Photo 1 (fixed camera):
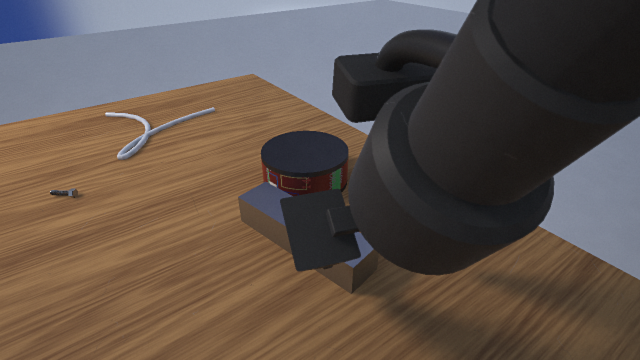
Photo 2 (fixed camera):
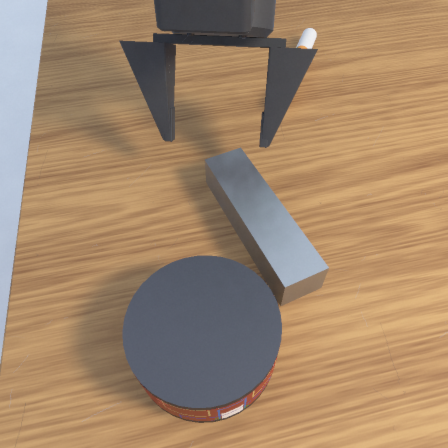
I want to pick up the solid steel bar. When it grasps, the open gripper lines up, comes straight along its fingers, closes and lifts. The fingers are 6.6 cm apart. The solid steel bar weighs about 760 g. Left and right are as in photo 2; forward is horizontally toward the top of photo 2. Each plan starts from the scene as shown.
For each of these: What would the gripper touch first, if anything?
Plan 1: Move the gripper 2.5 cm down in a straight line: Nothing
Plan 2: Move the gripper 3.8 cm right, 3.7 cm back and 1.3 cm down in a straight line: The solid steel bar
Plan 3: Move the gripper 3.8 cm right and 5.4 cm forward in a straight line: Nothing
